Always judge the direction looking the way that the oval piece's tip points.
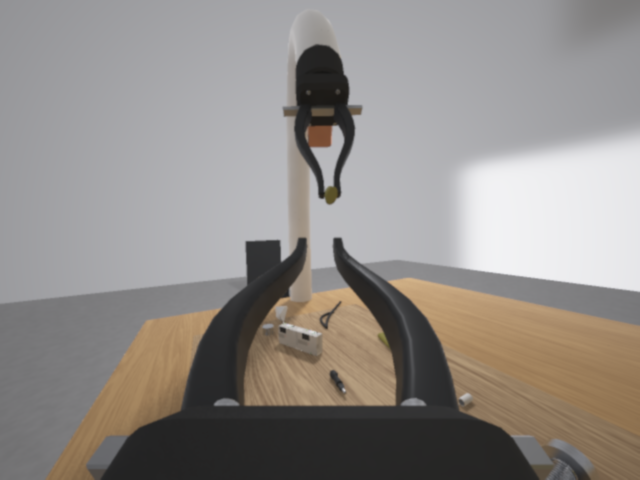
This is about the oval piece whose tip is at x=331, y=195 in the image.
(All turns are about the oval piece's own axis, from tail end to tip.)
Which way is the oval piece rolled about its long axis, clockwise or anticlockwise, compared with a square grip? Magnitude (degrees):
Anticlockwise, 20°

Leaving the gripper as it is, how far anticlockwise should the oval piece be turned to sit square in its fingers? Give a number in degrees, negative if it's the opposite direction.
-20
